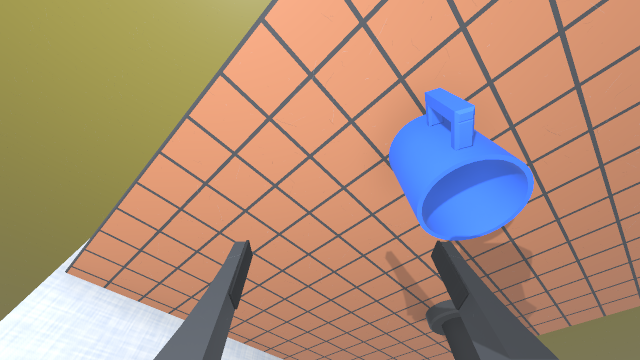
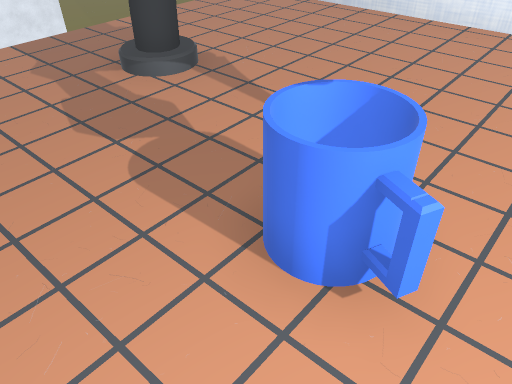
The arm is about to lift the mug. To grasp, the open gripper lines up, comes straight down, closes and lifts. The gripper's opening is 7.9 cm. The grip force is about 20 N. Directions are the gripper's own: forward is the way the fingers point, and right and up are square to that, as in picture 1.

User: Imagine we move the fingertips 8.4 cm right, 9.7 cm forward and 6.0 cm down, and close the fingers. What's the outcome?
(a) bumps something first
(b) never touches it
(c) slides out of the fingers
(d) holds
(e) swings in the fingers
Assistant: a

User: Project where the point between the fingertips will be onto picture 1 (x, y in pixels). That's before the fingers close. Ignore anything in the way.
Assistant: [421, 207]

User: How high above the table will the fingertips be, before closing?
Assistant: 4.9 cm

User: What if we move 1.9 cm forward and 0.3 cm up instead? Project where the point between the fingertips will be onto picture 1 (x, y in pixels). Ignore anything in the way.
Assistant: [339, 213]

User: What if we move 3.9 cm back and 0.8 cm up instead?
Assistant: [355, 338]
